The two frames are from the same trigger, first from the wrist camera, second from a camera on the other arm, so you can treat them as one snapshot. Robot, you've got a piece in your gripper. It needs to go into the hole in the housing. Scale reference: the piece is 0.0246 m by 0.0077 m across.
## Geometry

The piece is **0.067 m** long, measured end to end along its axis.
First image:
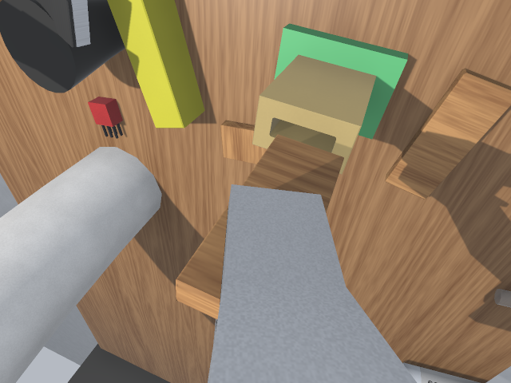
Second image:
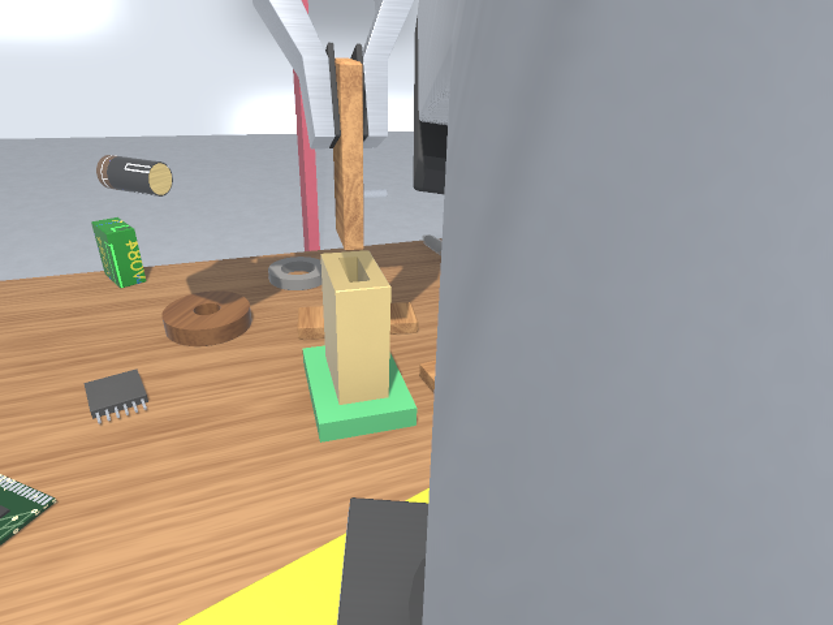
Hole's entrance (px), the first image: (301, 136)
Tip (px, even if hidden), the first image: (307, 153)
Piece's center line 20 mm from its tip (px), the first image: (291, 185)
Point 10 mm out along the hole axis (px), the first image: (294, 149)
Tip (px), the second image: (349, 240)
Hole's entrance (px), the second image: (353, 268)
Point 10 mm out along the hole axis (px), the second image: (353, 246)
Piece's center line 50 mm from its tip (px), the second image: (346, 112)
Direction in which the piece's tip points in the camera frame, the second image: [-0.04, 0.88, 0.48]
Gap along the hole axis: 10.5 mm
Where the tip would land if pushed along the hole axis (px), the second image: (349, 264)
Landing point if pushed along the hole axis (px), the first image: (314, 139)

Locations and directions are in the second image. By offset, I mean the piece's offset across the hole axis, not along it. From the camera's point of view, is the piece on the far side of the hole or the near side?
The far side

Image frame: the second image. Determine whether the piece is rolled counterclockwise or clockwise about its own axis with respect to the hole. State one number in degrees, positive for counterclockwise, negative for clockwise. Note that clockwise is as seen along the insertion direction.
-1
